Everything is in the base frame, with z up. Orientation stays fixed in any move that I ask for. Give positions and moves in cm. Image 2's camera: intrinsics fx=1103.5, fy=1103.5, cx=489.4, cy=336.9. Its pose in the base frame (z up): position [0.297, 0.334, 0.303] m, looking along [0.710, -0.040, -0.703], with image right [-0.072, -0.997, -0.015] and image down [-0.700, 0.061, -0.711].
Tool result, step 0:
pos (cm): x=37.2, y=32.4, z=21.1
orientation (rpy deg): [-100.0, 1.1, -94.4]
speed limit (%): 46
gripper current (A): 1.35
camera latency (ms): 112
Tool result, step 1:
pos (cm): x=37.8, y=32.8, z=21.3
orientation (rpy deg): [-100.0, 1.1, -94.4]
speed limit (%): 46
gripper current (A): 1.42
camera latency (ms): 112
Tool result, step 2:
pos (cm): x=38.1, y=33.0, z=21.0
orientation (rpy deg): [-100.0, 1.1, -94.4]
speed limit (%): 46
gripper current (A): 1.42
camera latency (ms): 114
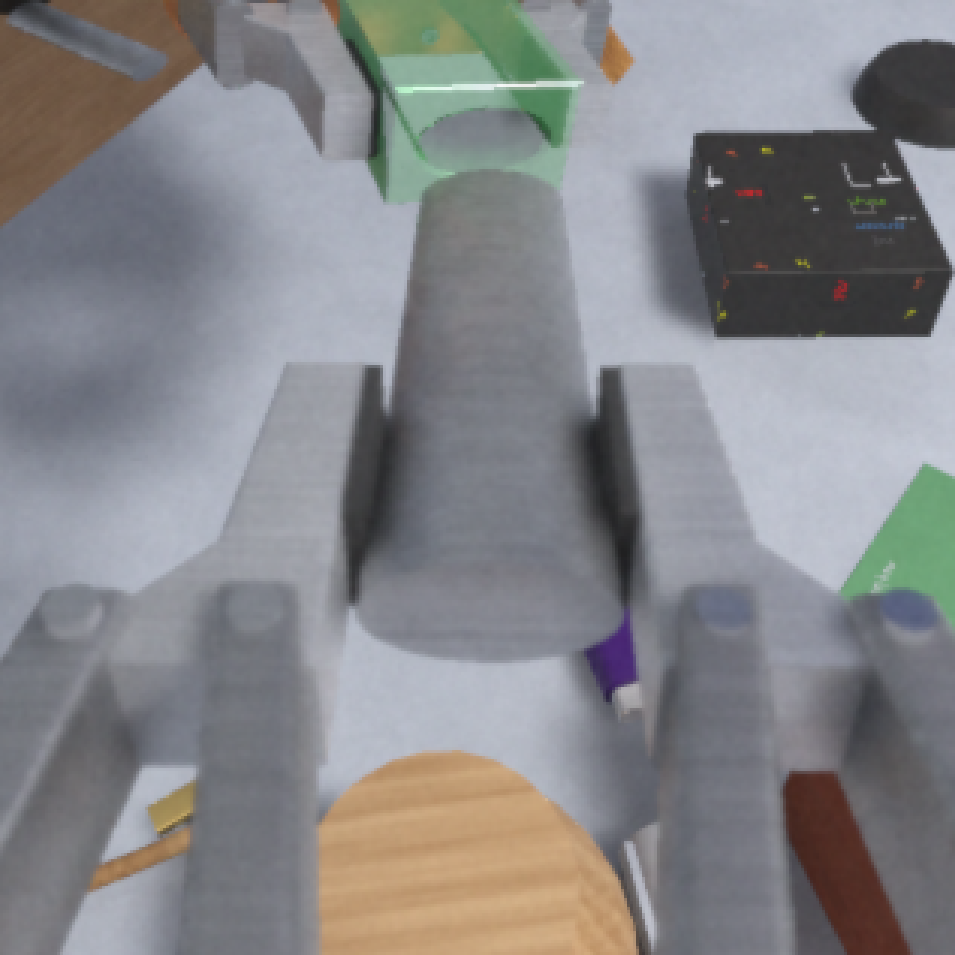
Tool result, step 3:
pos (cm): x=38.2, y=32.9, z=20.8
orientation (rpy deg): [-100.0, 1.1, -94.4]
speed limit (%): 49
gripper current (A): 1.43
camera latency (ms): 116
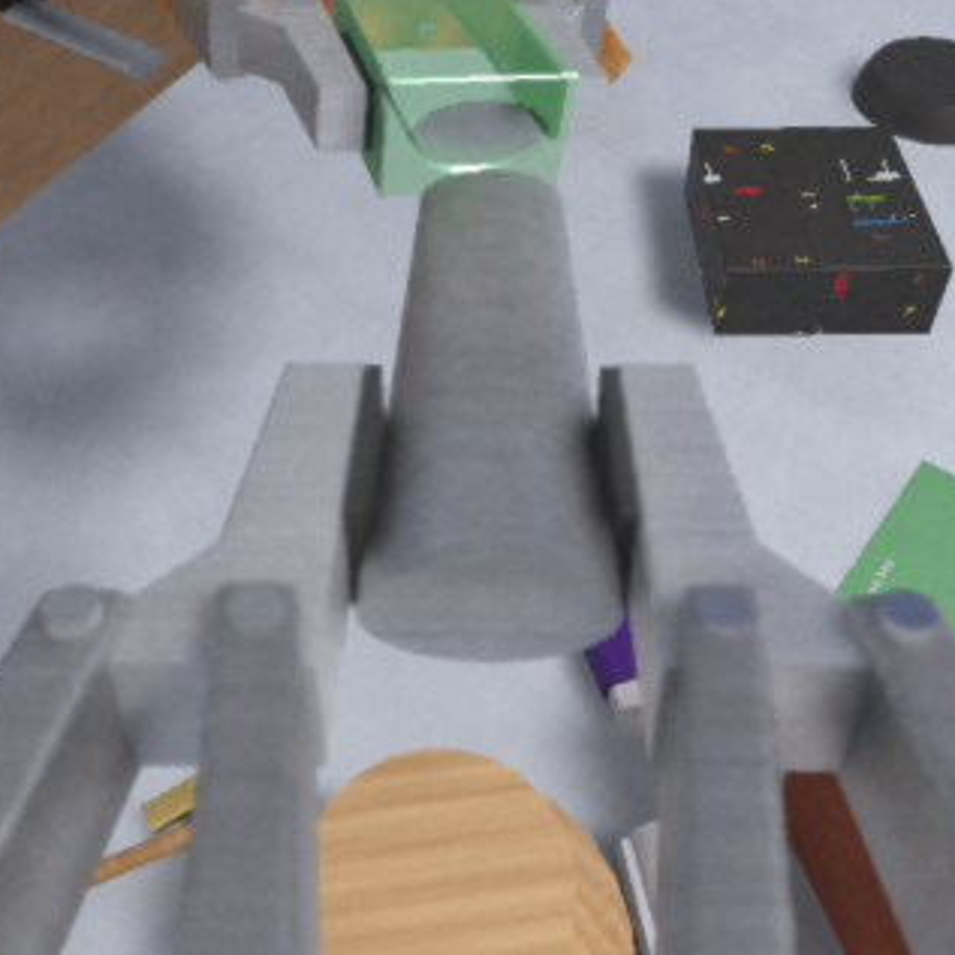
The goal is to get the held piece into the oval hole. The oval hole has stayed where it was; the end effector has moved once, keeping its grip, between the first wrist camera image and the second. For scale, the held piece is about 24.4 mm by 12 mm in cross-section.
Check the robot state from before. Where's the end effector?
x=38.2, y=32.9, z=20.8
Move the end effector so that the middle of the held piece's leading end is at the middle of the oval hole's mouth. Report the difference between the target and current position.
x=2.7, y=0.1, z=-0.5
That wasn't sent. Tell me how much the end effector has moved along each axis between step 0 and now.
x=1.0, y=0.5, z=-0.3
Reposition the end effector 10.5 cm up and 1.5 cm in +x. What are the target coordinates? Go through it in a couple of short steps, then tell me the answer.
Now at x=38.2, y=32.9, z=20.8
Move by x=1.5, y=0.0, z=10.5
x: 38.2 + 1.5 = 39.7
y: 32.9 + 0.0 = 32.9
z: 20.8 + 10.5 = 31.3
Final answer: x=39.7, y=32.9, z=31.3
